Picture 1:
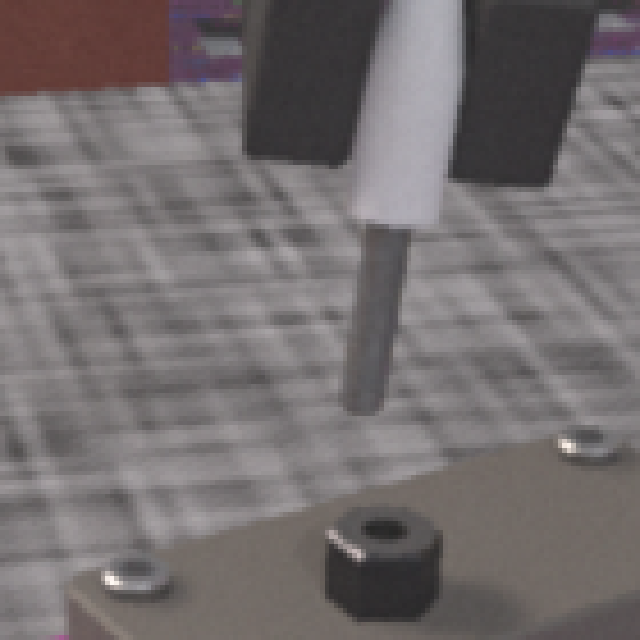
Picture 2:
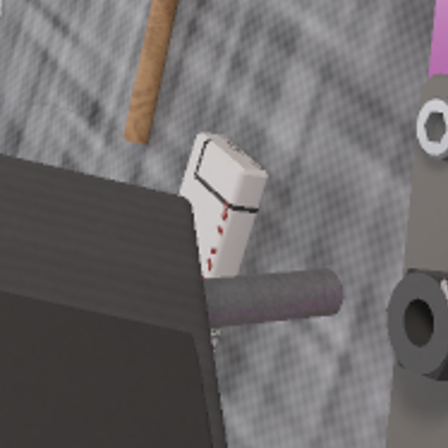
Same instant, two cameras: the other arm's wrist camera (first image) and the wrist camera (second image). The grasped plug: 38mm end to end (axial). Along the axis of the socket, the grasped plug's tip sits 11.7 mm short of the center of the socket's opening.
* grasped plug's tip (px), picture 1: (359, 410)
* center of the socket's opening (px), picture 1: (385, 530)
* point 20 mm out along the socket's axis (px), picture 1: (396, 323)
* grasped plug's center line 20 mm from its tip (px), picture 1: (395, 189)
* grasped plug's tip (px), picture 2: (333, 291)
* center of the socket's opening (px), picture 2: (419, 322)
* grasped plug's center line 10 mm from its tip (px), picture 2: (242, 300)
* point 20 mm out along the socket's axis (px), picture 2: (245, 308)
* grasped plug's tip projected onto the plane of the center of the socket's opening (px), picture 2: (432, 300)
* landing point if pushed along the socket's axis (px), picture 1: (353, 529)
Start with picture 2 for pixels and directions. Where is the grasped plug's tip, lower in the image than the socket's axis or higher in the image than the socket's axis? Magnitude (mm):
higher, 2.1 mm
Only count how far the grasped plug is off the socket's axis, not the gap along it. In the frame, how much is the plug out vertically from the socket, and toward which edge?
2.1 mm, toward the top edge
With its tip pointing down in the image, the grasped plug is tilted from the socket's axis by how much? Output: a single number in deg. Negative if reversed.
-8
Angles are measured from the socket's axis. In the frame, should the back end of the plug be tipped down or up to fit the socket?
up
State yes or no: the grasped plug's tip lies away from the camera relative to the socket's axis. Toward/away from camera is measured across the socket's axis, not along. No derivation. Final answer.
no
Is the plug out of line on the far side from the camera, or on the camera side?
On the camera side, 1.8 mm.
